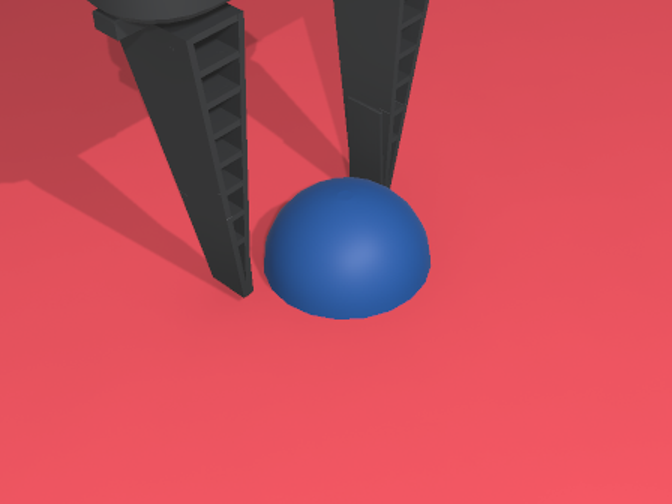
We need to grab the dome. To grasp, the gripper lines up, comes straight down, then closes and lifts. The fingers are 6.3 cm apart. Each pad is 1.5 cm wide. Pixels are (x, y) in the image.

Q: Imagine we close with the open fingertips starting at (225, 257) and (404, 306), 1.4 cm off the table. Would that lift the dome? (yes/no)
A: no
